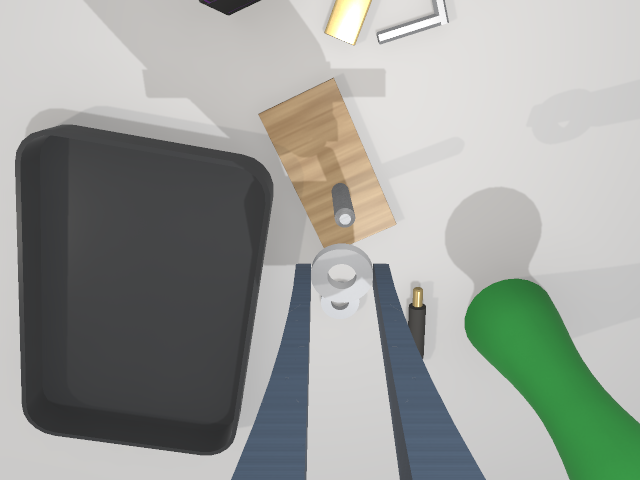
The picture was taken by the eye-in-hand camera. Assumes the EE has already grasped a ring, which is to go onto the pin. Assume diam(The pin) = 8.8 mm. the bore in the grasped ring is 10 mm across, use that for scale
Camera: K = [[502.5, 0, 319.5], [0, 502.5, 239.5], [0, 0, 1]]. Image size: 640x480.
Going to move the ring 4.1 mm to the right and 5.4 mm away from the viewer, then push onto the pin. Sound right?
No. That move goes the wrong way. Swing the ring's back end 5° to the right and 6° toward the viewer, pivoting on its leading end. Move the ring 4.1 mm to the right and 5.4 mm toward the viewer. Then push it straight on.
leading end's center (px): (342, 270)
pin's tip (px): (345, 219)
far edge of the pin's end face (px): (346, 224)
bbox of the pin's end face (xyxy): [339, 213, 350, 224]
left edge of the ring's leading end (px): (312, 273)
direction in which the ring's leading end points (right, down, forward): [0.06, -0.45, 0.89]
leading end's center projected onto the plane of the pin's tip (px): (337, 232)
